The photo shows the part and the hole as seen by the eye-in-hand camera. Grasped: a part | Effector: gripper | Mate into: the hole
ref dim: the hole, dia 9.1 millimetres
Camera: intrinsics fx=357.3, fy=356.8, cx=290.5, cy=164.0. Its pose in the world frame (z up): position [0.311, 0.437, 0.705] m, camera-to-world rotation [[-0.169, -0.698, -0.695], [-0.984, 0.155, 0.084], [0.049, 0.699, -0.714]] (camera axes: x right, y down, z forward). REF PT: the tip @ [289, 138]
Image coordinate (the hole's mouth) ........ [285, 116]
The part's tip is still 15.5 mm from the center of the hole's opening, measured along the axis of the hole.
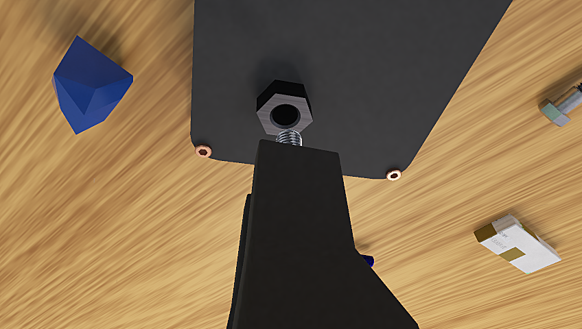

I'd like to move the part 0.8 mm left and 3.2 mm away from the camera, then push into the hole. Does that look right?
No. Swing the part's tail end 3° right, pivoting on its tip. Then make that move, and guide it straight in.

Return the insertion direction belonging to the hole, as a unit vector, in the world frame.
[0.00, 0.00, -1.00]

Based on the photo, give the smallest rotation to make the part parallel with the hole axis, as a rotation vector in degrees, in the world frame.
[3, 0, 0]

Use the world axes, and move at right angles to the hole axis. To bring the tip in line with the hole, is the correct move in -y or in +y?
+y
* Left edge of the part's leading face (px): [276, 138]
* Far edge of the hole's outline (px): [285, 127]
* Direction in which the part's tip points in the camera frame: [0.01, -0.70, 0.71]
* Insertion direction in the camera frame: [-0.05, -0.70, 0.71]
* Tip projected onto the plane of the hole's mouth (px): [287, 109]
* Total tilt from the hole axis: 3°
